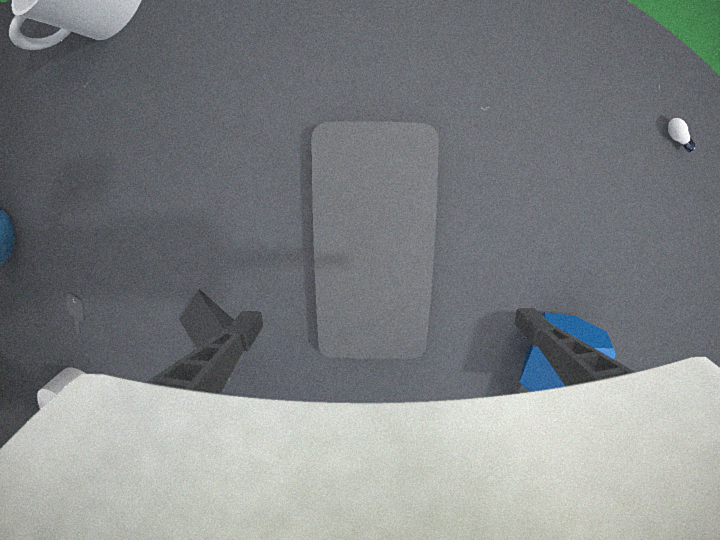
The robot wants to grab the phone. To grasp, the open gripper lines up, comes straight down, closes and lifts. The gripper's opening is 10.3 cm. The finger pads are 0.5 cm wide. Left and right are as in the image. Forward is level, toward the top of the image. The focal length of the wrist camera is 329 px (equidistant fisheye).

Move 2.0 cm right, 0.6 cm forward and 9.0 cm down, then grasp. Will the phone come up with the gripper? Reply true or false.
false
